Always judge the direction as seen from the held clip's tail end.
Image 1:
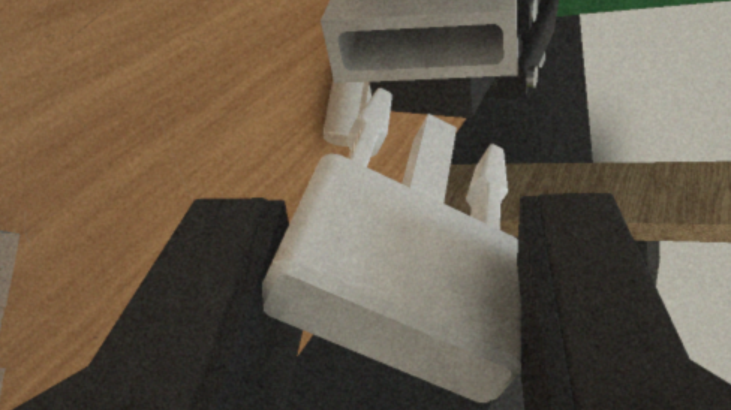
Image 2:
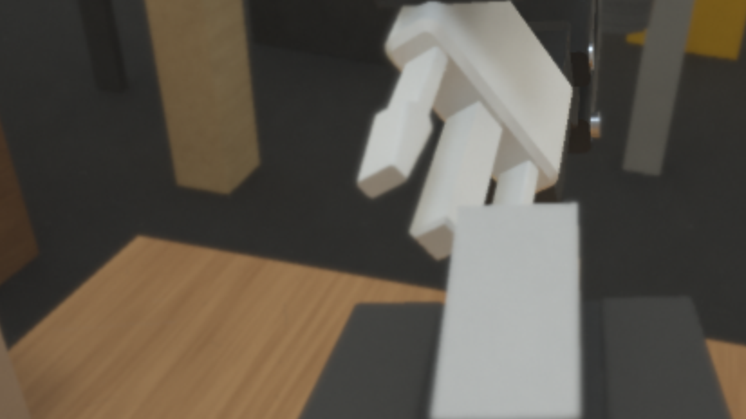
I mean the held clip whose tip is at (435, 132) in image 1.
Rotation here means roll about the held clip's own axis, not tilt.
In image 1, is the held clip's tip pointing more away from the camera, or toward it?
away
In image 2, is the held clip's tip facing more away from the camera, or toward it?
toward
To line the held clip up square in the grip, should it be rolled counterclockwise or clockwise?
counterclockwise
